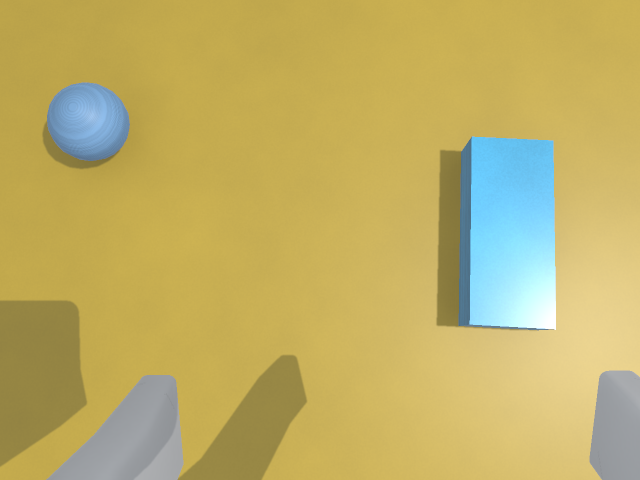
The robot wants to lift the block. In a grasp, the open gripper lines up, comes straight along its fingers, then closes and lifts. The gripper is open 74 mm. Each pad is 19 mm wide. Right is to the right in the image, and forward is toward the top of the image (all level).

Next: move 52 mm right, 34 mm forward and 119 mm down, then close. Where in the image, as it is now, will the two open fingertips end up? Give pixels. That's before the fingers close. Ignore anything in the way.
(392, 291) and (583, 289)

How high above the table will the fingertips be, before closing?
9 mm

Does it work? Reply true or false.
true

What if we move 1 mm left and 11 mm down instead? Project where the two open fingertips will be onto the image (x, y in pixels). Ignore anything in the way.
(188, 415) and (562, 412)

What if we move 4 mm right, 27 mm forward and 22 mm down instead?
(228, 286) and (560, 282)

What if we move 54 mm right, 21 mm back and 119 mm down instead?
(400, 436) and (599, 434)

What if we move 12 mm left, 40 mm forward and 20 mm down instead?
(158, 228) and (487, 224)

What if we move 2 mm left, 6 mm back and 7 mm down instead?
(177, 453) and (569, 450)

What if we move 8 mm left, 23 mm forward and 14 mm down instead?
(161, 300) and (514, 296)
